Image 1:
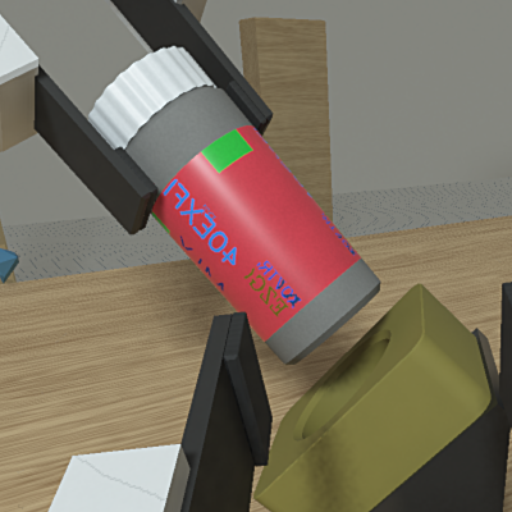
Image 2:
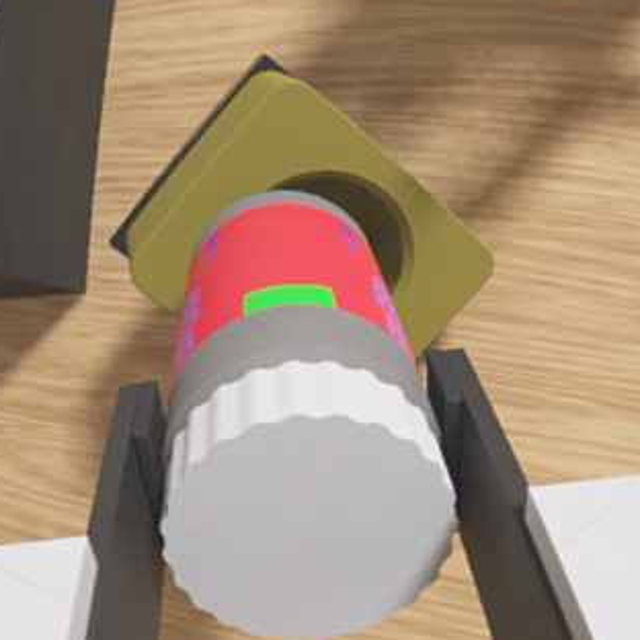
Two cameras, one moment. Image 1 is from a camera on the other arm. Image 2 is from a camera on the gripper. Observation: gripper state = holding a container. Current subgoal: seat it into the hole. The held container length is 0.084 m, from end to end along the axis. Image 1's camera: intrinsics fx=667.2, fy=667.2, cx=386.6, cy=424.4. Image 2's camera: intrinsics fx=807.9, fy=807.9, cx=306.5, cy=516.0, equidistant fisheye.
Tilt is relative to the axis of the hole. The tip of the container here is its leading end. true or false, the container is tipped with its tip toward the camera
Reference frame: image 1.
true
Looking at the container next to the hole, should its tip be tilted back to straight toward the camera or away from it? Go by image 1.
Its tip should be tilted back away from the camera.
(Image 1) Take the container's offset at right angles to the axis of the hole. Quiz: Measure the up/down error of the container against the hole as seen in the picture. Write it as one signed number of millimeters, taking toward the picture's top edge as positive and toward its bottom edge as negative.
+12.0 mm
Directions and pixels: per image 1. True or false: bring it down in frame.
True
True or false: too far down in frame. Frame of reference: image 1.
False
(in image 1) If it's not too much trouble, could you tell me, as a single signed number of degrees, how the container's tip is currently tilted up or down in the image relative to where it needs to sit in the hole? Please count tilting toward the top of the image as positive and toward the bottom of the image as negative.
-8°
